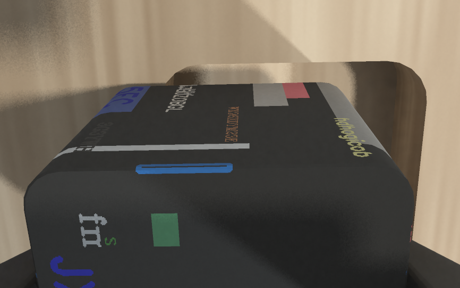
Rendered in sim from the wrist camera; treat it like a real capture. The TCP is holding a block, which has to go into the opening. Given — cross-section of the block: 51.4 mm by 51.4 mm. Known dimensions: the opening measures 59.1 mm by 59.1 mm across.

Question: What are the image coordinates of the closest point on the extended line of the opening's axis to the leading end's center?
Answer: (291, 193)
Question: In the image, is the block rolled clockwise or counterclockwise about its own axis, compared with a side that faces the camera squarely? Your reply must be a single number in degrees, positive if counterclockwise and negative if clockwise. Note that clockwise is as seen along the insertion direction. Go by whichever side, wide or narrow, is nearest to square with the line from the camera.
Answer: +5
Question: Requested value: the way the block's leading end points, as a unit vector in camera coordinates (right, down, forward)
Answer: [0.03, -0.32, 0.95]
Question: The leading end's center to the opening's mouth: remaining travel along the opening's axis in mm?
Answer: 3 mm
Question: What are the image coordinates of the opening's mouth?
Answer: (290, 187)
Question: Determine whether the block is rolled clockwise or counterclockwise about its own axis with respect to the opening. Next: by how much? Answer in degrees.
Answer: 0°
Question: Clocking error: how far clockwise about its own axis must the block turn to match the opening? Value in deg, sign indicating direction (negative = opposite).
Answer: 0
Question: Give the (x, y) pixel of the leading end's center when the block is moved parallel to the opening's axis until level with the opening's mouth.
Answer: (230, 187)
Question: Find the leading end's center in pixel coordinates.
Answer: (230, 193)
